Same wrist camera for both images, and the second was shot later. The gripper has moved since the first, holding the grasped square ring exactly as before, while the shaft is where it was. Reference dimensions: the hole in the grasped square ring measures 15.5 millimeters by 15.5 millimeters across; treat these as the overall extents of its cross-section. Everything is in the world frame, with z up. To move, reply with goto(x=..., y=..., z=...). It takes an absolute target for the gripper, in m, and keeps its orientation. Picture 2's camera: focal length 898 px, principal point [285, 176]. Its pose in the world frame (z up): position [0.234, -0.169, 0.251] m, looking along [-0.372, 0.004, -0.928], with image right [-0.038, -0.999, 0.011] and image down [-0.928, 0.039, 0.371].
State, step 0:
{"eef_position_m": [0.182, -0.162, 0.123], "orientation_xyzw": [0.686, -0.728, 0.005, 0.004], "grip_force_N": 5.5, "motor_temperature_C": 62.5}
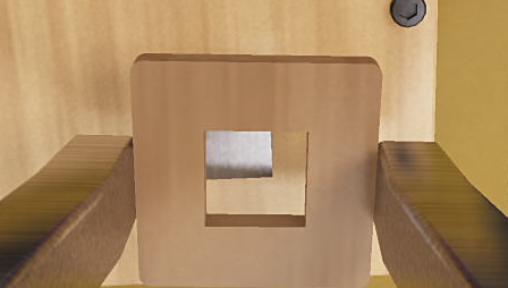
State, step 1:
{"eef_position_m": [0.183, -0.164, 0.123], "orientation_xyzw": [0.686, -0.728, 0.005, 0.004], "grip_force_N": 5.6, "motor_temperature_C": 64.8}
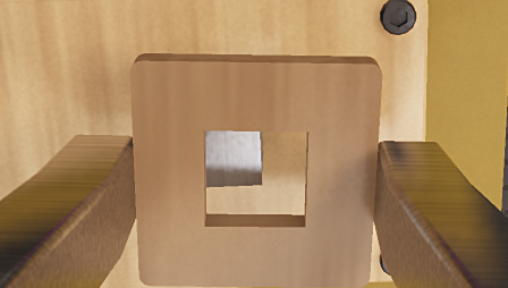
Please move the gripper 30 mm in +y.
goto(x=0.183, y=-0.134, z=0.123)
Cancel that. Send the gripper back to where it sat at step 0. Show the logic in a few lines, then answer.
Now at [0.183, -0.164, 0.123]
Move by [-0.001, 0.002, 0.000]
x: 0.183 - 0.001 = 0.182
y: -0.164 + 0.002 = -0.162
z: 0.123 + 0.000 = 0.123
=> goto(x=0.182, y=-0.162, z=0.123)
